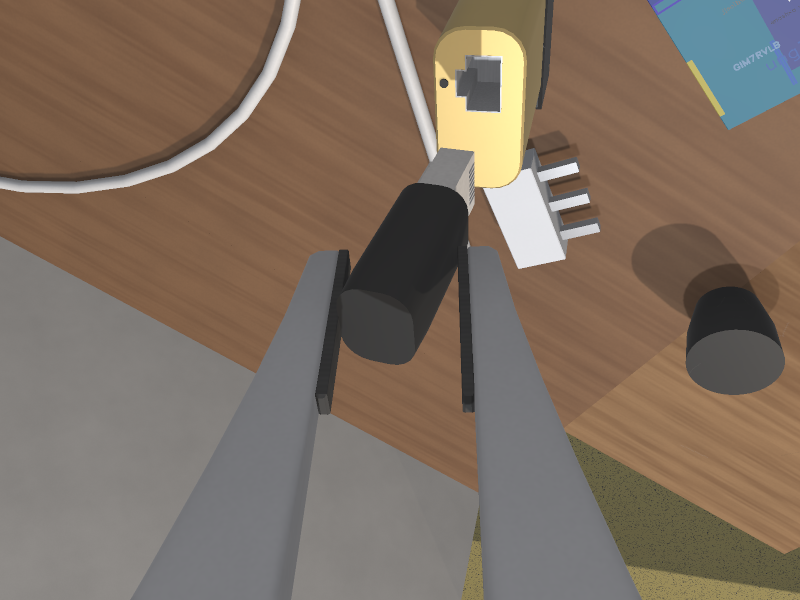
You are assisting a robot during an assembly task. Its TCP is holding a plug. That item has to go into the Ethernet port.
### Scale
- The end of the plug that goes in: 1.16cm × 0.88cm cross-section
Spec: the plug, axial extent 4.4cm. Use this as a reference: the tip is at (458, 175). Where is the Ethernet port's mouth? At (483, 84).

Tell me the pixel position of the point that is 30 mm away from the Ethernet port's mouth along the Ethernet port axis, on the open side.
(458, 153)
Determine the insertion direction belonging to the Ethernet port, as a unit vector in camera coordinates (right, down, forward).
[0.24, -0.64, 0.73]
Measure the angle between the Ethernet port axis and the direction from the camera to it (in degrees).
26°
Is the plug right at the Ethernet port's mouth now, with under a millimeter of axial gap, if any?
No
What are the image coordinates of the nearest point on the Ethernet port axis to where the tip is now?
(458, 153)
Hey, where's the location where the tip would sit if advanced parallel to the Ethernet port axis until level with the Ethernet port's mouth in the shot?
(482, 104)
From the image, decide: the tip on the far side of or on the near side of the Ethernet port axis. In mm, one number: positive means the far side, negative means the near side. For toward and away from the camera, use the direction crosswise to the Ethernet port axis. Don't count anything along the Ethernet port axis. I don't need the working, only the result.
4.5
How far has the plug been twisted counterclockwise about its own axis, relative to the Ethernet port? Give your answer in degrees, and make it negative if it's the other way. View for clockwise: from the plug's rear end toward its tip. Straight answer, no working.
0
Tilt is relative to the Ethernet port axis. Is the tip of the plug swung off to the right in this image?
Yes.
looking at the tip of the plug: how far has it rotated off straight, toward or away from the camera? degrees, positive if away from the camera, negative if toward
-2°
